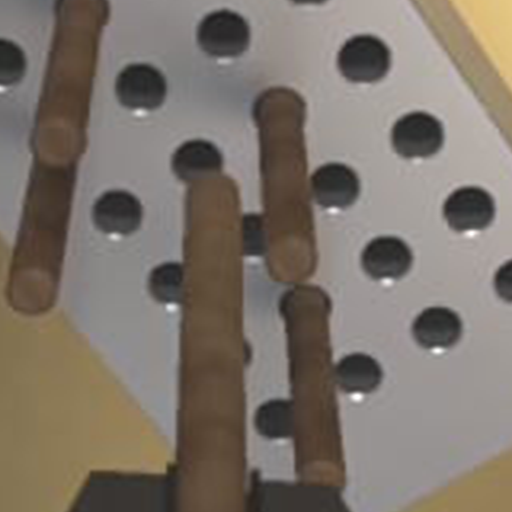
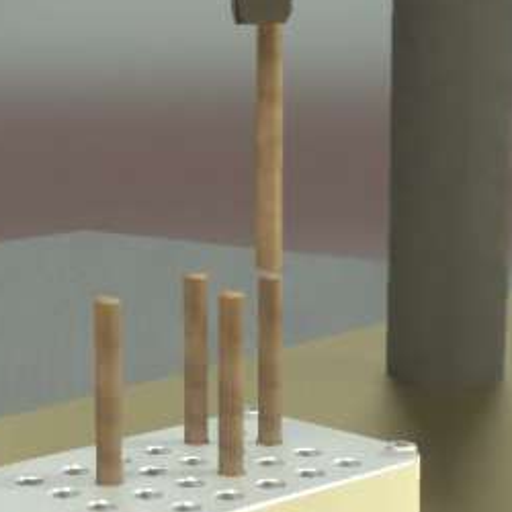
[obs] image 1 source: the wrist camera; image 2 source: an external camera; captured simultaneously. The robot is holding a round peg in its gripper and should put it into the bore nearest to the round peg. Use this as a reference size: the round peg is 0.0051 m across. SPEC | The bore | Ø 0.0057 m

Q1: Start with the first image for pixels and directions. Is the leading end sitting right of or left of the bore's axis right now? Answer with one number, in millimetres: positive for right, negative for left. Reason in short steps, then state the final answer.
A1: Leading end at [212, 193], bore at [223, 35]
Gap along the axis ≈ 39.5 mm
Pushed straight in, it lands at [213, 38]
Its miss has a component of 10.5 px left
Scale that way ≈ 9.13 px/mm
Offset = 10.5 / 9.13 = 1.2 mm
Answer: -1.2
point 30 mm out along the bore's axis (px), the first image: [224, 147]
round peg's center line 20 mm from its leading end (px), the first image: [212, 300]
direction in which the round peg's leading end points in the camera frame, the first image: [0.01, -0.40, 0.92]
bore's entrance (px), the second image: [270, 462]
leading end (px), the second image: [268, 269]
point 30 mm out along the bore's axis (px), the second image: [271, 317]
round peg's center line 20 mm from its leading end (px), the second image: [269, 169]
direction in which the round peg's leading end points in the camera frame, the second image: [0.01, 0.98, 0.20]
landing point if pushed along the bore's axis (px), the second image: [267, 460]
